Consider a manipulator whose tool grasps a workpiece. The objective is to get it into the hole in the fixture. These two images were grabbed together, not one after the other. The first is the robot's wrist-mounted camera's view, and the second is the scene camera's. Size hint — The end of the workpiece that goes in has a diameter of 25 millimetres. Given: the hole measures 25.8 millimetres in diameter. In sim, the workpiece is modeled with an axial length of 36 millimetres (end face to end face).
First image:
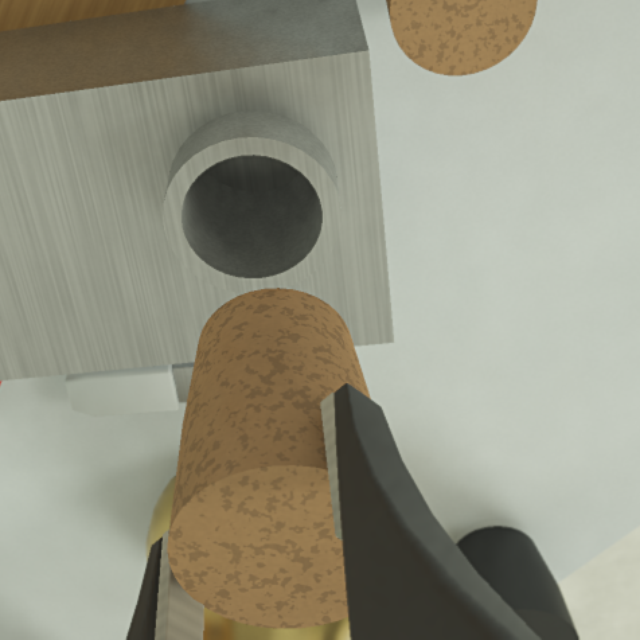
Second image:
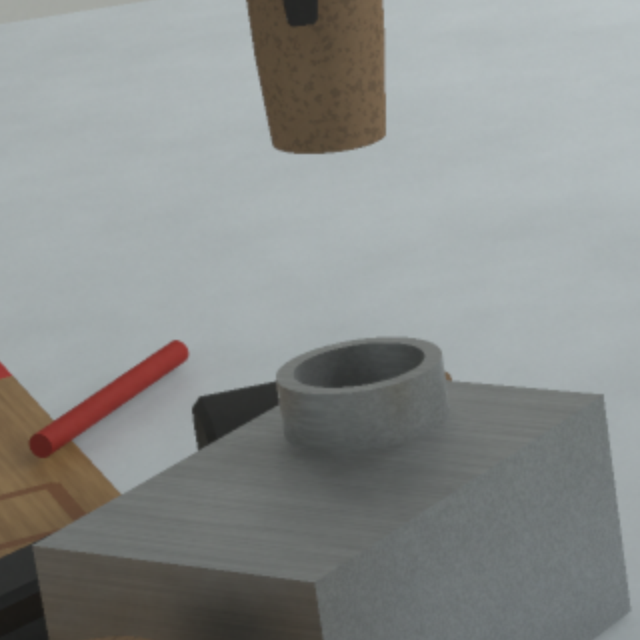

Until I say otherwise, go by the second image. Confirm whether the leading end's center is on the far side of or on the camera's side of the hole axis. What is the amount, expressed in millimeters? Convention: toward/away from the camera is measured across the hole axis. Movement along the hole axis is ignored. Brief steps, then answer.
The second image: leading end at (329, 139), hole at (358, 364)
The first image: leading end at (274, 351), hole at (251, 218)
Let g be the gap along the axis, d the offset away from the second image's camera, and s the offset to the right in the second image
s ≈ 0.7 mm
In the second image it looks 43.8 mm out along the axis: 0.95 g + 0.31 d = 43.8
In the first image it looks 18.6 mm out along the axis: 0.48 g - 0.65 d + 0.58 s = 18.6
Solving: g = 44.5 mm, d = 4.9 mm
So: far side, 4.9 mm
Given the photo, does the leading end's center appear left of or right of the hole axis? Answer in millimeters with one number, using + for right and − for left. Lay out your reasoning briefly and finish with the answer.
Leading end at (329, 139), hole at (358, 364)
Gap along the axis ≈ 44.4 mm
Pushed straight in, it lands at (361, 356)
Its miss has a component of 3.6 px right
Scale that way ≈ 5.15 px/mm
Offset = 3.6 / 5.15 = 0.7 mm
So: 0.7
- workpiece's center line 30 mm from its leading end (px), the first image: (284, 513)
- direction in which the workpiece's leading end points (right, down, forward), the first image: [0.03, -0.53, 0.85]
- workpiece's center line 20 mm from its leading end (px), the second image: (318, 37)
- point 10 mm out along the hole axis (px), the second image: (351, 316)
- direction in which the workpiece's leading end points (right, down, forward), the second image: [0.07, 0.96, 0.27]
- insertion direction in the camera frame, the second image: [0.11, 0.96, 0.27]
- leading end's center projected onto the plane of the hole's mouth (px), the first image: (273, 203)
